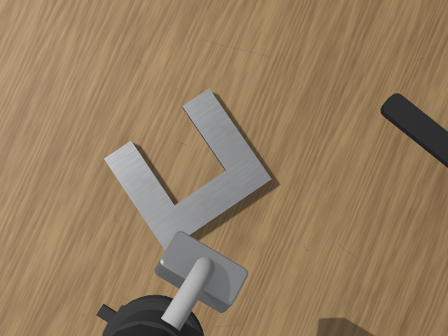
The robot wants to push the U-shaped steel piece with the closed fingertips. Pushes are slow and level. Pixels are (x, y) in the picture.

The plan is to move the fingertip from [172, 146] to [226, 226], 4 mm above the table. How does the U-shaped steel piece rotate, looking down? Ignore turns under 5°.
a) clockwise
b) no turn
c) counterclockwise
b
